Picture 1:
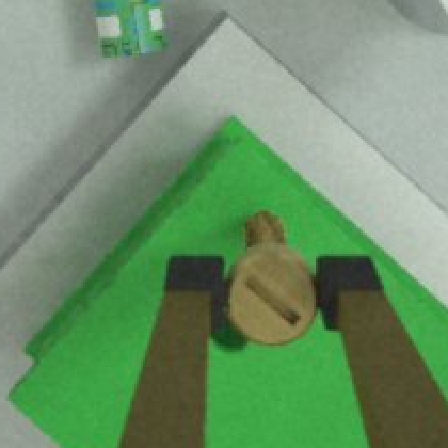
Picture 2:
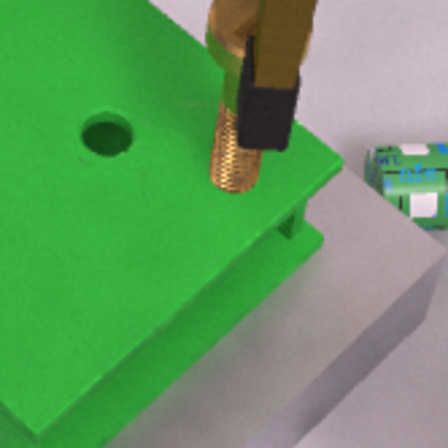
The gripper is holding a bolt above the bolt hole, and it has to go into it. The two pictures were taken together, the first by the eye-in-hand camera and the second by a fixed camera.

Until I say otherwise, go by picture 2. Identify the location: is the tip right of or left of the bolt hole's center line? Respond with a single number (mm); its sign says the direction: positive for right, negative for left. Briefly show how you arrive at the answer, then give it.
Tip at [233, 174], bolt hole at [107, 131]
Gap along the axis ≈ 0.3 mm
Pushed straight in, it lands at [232, 175]
Its miss has a component of 130.4 px right
Scale that way ≈ 6.34 px/mm
Offset = 130.4 / 6.34 = 20.6 mm
So: 20.6
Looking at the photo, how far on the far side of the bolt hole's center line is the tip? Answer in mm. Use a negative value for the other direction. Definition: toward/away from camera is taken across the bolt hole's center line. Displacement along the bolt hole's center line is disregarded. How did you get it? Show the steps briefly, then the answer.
Picture 2: tip at [233, 174], bolt hole at [107, 131]
Picture 1: tip at [264, 230], bolt hole at [230, 332]
Let g be the gap along the axis, d the offset away from picture 2's camera, and s the offset to the right in picture 2
s ≈ 20.6 mm
In picture 2 it looks -4.3 mm out along the axis: 0.56 g + 0.82 d - 0.04 s = -4.3
In picture 1 it looks 9.0 mm across the axis (right is positive): -0.97 d + 0.23 s = 9.0
Solving: g = 0.2 mm, d = -4.4 mm
So: -4.4
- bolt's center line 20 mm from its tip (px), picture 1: [268, 263]
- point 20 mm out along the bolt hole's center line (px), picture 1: [235, 376]
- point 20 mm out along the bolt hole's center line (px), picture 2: [116, 57]
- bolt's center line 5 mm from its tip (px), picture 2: [236, 155]
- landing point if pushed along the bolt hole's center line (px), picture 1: [264, 229]
